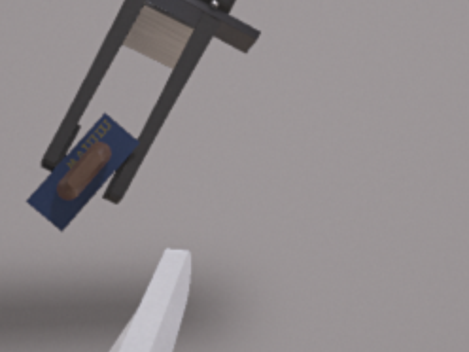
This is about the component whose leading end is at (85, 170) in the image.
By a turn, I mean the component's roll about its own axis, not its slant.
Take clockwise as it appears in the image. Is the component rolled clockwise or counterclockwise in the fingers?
Clockwise

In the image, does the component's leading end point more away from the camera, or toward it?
Toward

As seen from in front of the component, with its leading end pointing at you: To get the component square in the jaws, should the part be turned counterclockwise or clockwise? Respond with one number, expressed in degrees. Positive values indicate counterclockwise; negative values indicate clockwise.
13

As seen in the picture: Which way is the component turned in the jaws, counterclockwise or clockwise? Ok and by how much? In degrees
Clockwise, 13 deg
